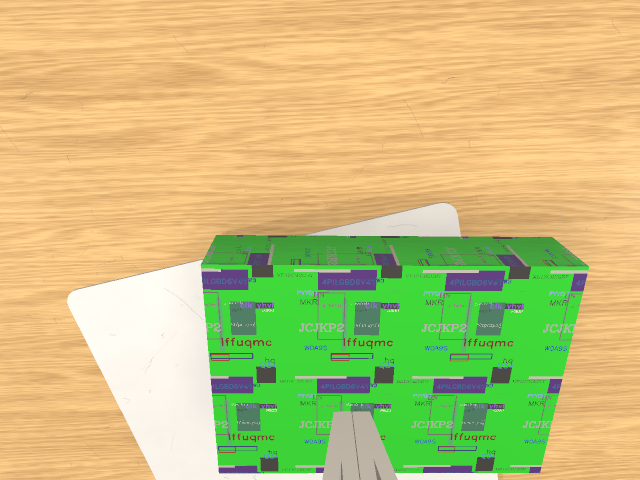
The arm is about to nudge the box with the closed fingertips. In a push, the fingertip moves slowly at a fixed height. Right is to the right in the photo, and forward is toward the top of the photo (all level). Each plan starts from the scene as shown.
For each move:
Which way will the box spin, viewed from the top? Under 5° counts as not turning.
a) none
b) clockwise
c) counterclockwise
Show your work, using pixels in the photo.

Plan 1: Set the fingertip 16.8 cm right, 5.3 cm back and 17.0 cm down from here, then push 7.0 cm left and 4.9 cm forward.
Center of mass: [382, 357]
Path: [606, 285] to [502, 208]
Looking along the push, its line passes 11.6 cm right of the center of mass.
Pushing on the right turns it counterclockwise.
Answer: c

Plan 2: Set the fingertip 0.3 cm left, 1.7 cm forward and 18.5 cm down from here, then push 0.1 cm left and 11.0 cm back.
Center of mass: [382, 357]
Path: [323, 164] to [320, 330]
Looking along the push, its line passes 3.9 cm right of the center of mass.
Pushing on the right turns it counterclockwise.
Answer: c

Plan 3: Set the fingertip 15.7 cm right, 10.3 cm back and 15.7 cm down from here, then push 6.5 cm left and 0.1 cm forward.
Center of mass: [382, 357]
Path: [584, 367] to [479, 367]
Looking along the push, its line passes 0.1 cm right of the center of mass.
That leaves almost no lever to turn it.
Answer: a

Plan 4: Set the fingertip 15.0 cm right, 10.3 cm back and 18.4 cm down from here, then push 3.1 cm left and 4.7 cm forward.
Center of mass: [382, 357]
Path: [552, 342] to [517, 278]
Looking along the push, its line passes 9.7 cm right of the center of mass.
Pushing on the right turns it counterclockwise.
Answer: c

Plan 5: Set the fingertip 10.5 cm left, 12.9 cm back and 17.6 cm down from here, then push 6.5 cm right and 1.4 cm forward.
Center of mass: [382, 357]
Path: [169, 385] to [267, 367]
Looking along the push, its line passes 0.2 cm left of the center of mass.
That leaves almost no lever to turn it.
Answer: a
